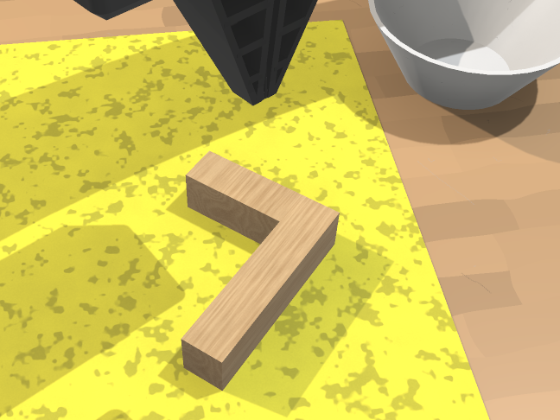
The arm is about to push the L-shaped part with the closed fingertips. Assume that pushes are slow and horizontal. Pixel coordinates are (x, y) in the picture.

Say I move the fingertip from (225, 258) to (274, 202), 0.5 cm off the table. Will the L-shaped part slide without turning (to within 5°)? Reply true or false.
false
